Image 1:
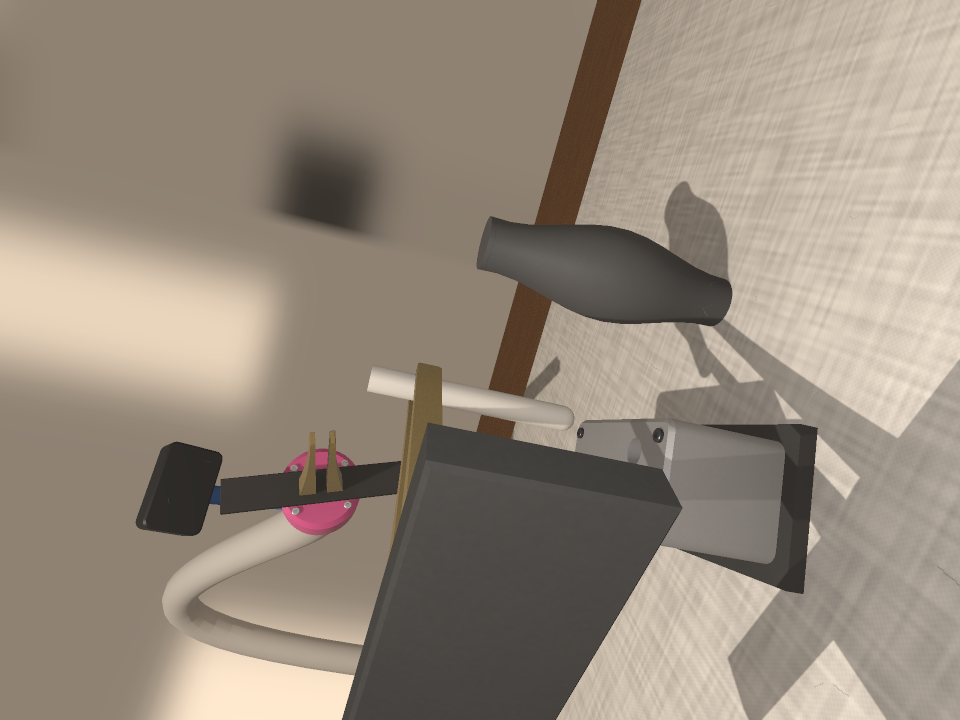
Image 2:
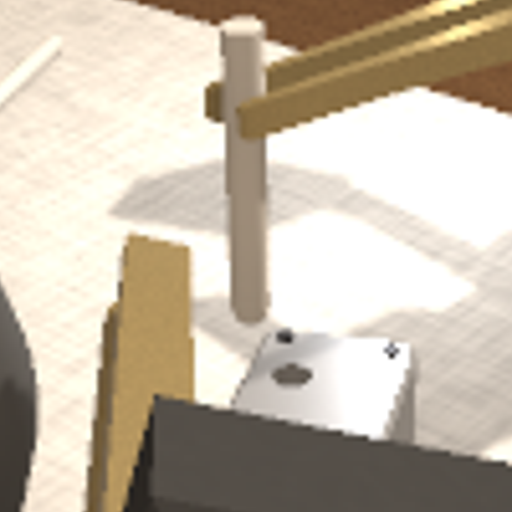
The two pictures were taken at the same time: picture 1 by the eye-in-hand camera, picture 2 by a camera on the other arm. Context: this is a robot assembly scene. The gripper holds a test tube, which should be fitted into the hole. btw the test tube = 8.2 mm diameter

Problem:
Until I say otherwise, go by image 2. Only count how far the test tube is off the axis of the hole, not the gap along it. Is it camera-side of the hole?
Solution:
Yes.
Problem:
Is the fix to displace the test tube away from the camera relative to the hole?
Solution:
Yes
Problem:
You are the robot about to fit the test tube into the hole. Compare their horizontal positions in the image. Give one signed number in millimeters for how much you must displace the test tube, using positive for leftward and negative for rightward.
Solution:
-8.4 mm
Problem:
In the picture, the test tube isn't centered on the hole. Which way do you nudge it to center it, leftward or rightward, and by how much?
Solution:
Rightward, 8.4 mm
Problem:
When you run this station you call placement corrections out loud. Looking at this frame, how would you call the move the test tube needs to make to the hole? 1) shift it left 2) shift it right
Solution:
2
